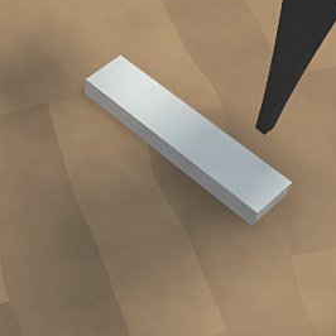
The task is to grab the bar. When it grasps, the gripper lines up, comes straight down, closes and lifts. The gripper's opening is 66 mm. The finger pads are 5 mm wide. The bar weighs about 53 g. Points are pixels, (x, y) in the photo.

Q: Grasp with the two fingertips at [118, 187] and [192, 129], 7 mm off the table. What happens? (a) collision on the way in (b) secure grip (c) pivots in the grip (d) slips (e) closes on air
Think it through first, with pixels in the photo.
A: Way in: a finger hits the bar at [191, 121].
Answer: a
